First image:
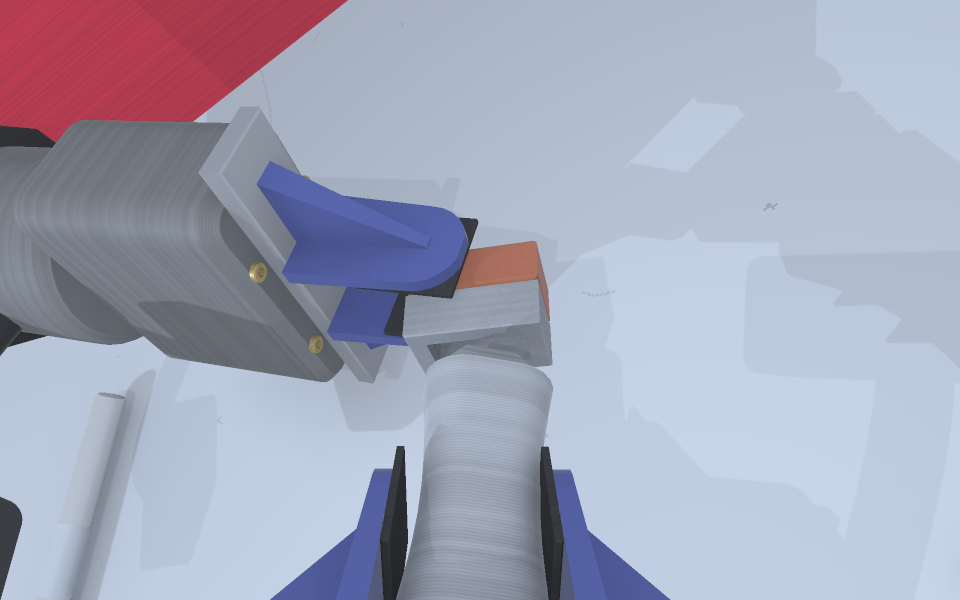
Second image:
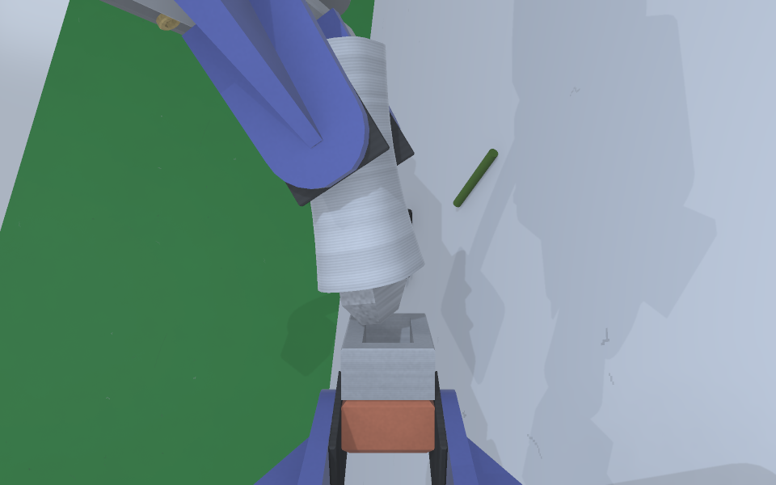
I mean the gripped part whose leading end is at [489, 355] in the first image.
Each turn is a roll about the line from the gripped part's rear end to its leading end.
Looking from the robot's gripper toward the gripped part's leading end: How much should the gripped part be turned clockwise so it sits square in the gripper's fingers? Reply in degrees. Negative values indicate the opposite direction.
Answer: -9.9
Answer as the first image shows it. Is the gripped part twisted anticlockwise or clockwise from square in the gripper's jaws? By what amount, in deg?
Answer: 9.9 degrees clockwise
